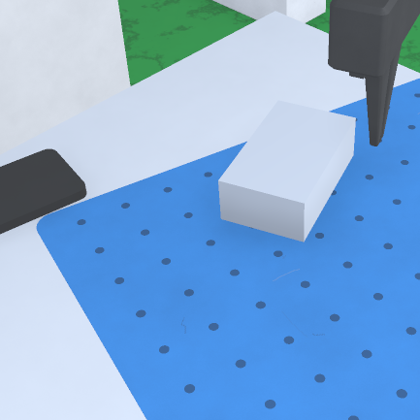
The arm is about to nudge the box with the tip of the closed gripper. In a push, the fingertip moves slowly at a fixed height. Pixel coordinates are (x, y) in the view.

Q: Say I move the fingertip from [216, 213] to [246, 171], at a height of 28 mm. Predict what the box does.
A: It slides, and turns clockwise by about 15° (seen from above).
